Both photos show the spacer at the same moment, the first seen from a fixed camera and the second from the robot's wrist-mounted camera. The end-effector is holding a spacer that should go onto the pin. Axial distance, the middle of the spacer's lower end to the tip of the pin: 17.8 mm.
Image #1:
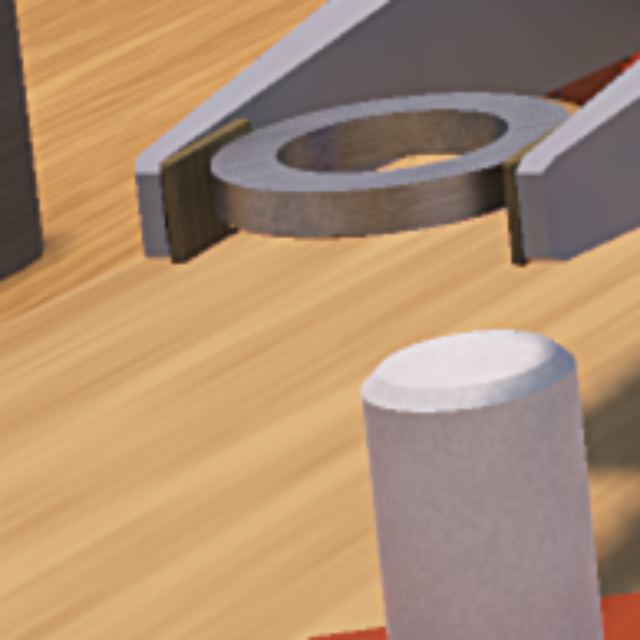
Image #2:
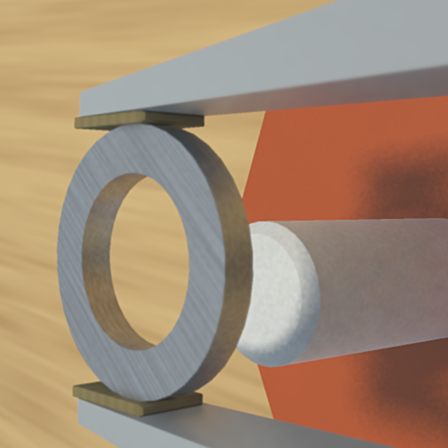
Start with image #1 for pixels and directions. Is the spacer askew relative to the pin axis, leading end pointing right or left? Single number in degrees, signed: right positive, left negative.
0
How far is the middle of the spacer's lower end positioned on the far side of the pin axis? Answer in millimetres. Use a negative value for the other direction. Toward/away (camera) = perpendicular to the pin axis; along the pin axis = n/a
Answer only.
2.9
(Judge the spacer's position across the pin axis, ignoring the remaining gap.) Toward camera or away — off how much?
2.9 mm away from the camera.
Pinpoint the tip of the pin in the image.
(467, 358)
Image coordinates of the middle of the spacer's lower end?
(397, 186)
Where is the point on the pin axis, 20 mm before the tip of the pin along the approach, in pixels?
(447, 165)
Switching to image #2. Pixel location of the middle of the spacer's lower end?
(160, 259)
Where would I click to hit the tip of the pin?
(256, 294)
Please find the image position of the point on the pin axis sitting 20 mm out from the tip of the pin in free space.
(146, 304)
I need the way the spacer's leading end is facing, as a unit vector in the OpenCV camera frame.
[0.76, 0.01, 0.66]
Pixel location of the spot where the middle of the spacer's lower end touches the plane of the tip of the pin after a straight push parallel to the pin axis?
(257, 254)
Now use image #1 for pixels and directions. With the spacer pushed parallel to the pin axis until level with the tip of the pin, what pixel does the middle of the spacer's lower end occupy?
(415, 357)
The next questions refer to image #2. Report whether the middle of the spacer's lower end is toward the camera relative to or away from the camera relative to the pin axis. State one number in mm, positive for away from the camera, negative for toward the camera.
-0.8
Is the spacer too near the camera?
Yes
